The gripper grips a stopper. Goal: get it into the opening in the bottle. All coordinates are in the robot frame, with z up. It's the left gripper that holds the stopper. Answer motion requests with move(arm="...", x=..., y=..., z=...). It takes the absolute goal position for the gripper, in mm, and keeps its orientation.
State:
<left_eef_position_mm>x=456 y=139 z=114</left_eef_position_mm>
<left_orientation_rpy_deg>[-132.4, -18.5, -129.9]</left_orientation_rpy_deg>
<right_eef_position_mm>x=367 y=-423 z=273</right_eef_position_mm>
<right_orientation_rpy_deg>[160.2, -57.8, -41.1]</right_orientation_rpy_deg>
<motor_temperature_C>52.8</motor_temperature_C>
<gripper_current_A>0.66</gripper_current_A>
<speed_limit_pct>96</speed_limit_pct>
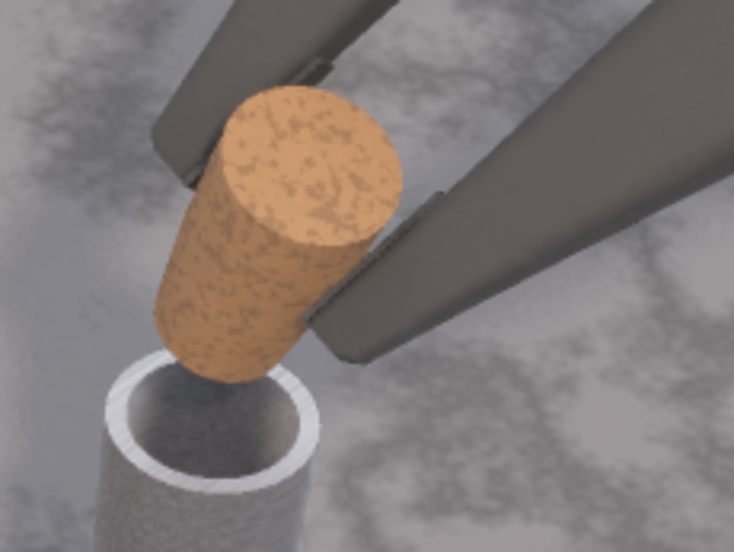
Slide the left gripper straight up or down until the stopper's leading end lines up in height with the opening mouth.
move(arm="left", x=456, y=139, z=97)

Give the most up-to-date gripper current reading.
0.66 A
